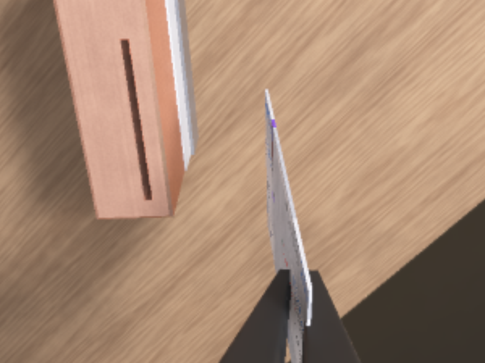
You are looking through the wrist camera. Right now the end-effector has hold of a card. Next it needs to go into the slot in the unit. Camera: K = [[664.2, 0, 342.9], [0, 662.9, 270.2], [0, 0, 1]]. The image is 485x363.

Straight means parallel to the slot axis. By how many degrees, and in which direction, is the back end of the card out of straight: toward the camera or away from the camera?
11°, away from the camera
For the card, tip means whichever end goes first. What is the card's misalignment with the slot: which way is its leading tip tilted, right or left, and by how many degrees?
Left, 9 degrees
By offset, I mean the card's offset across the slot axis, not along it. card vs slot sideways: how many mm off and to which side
44 mm, right
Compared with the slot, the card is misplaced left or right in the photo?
Right
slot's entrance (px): (137, 125)
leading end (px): (267, 161)
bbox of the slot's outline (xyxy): [119, 39, 151, 200]
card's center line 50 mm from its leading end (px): (287, 264)
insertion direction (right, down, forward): [-0.10, -0.52, 0.85]
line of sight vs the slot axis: 22°
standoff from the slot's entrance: 12 mm
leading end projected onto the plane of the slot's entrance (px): (267, 149)
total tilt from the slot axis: 14°
